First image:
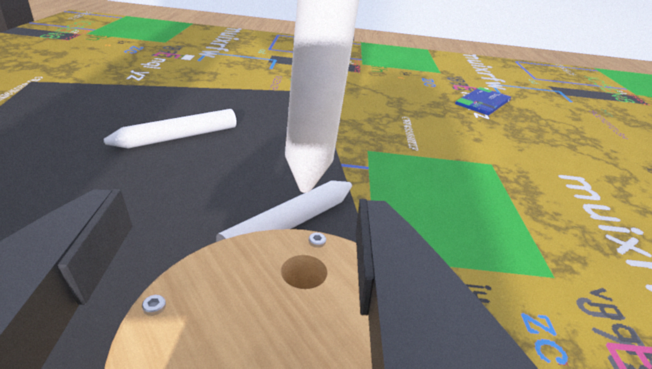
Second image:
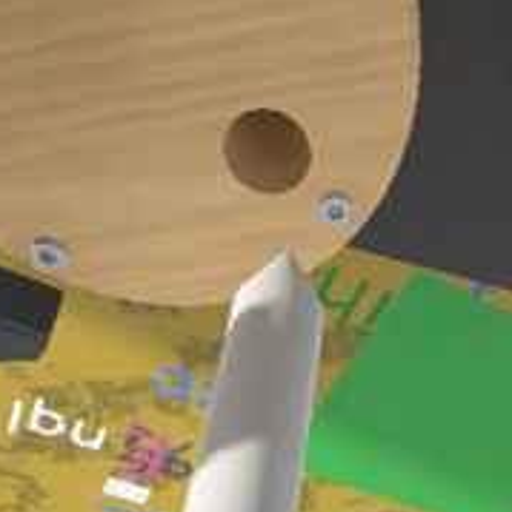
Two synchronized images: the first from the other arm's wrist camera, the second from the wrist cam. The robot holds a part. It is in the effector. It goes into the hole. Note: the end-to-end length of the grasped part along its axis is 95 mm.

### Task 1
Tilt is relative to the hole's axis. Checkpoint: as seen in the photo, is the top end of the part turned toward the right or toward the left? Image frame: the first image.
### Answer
right

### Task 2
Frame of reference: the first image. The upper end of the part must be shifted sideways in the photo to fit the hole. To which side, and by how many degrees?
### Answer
Left, 2°

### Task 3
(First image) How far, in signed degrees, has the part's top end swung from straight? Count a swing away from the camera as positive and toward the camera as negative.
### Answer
-4°

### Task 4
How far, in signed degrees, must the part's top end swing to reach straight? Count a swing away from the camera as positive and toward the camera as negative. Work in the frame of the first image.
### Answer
+4°

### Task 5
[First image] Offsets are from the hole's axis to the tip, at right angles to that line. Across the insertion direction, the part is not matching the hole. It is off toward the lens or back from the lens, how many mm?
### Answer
Back from the lens, 4.8 mm.

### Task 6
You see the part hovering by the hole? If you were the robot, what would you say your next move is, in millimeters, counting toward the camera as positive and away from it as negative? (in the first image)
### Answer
+4.8 mm

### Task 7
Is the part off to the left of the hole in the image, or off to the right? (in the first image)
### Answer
It's off to the left.
